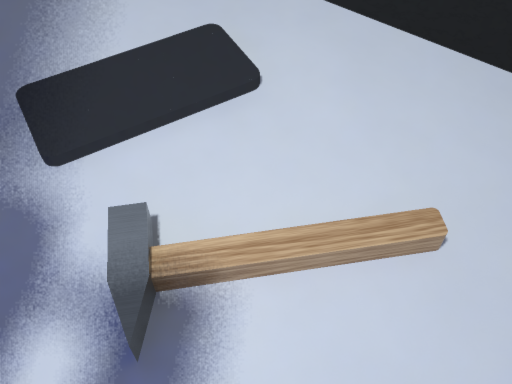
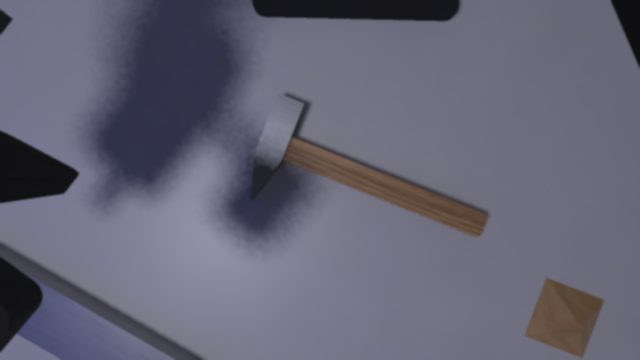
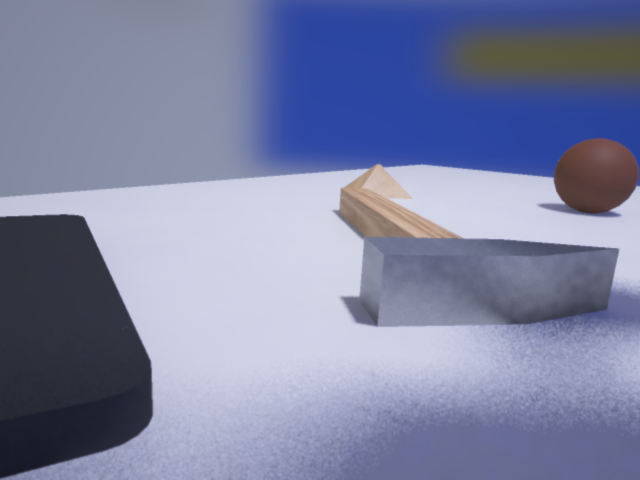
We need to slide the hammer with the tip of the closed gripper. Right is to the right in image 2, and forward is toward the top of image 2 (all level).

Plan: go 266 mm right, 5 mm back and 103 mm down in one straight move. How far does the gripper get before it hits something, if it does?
All the way
